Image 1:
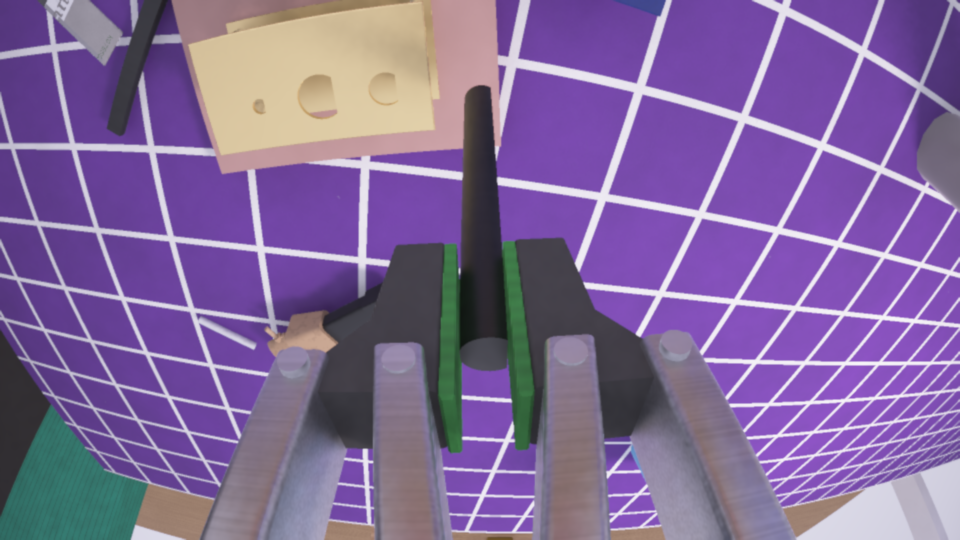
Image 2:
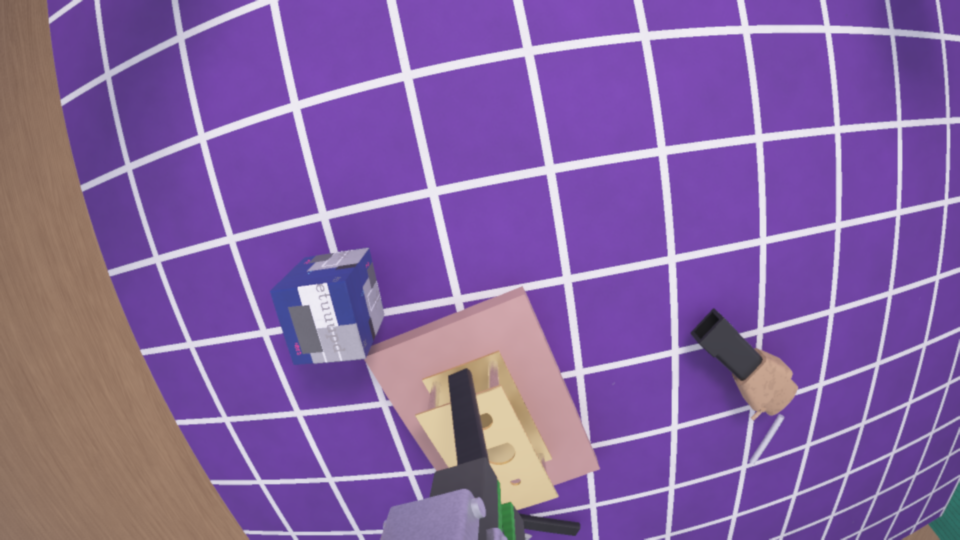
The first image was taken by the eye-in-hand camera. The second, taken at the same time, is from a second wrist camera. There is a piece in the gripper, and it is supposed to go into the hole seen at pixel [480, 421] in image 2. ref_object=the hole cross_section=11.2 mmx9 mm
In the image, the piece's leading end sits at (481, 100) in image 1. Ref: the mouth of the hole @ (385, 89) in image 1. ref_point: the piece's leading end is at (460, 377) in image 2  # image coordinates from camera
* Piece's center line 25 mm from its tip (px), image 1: (482, 143)
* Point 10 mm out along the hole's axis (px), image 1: (381, 99)
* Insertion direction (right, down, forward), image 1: [-0.03, -0.64, 0.76]
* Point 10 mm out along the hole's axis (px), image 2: (480, 434)
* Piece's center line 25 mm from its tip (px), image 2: (465, 411)
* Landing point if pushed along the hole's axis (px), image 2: (460, 368)
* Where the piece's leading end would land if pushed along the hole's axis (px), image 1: (480, 92)
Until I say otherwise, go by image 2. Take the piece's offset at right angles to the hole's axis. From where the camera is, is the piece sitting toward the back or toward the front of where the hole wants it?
front
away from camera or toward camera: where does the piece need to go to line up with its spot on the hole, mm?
away from camera, 28 mm
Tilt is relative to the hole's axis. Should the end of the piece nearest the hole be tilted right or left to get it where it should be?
right
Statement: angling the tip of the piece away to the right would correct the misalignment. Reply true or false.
true
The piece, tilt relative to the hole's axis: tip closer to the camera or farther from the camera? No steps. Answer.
Farther
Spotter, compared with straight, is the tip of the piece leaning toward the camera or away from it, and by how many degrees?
Away from the camera, 2°
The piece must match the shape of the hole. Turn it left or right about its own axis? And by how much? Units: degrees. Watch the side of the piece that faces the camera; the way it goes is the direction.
1 deg left
